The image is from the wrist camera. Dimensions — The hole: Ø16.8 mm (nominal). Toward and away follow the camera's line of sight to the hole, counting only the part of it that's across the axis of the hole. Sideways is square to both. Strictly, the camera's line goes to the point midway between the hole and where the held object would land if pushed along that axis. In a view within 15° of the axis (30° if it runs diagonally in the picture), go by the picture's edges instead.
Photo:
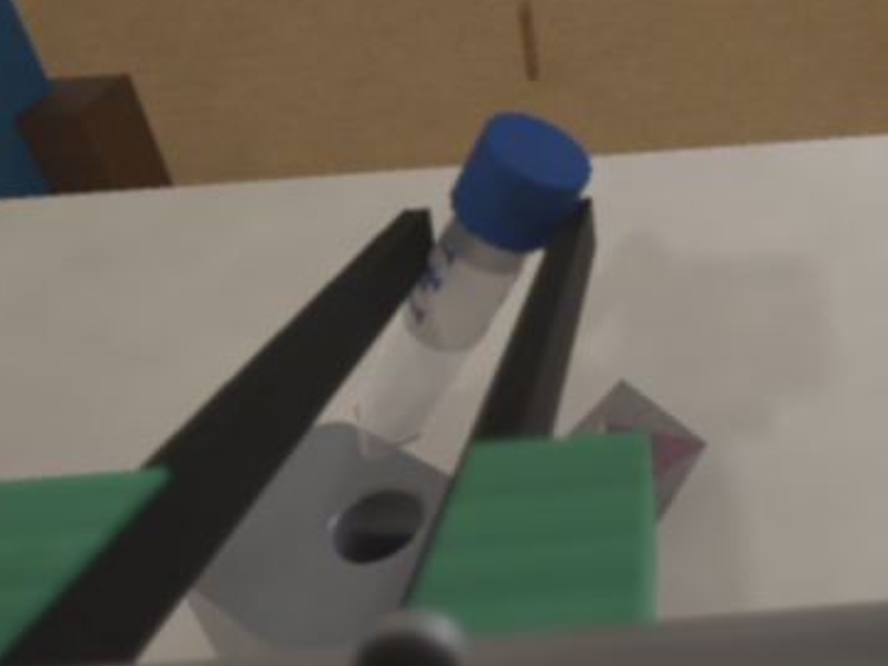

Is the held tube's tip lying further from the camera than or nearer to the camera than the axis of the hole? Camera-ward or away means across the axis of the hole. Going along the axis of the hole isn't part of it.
further
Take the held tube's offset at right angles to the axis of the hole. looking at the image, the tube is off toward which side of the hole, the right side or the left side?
the right side
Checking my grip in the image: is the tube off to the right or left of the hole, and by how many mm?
Right, 2.9 mm
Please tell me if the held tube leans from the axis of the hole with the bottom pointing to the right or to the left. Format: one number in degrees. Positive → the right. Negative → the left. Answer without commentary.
-25.9
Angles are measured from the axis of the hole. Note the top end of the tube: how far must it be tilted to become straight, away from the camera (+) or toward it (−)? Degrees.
18.9°
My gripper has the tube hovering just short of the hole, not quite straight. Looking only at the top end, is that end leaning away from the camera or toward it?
Toward the camera.
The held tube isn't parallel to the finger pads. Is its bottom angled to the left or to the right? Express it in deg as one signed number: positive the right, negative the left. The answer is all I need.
-32.9
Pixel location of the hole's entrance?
(376, 521)
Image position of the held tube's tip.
(371, 451)
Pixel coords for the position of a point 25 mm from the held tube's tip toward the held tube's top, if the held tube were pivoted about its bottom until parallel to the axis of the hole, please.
(340, 354)
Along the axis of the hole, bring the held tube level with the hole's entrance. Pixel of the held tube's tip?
(384, 493)
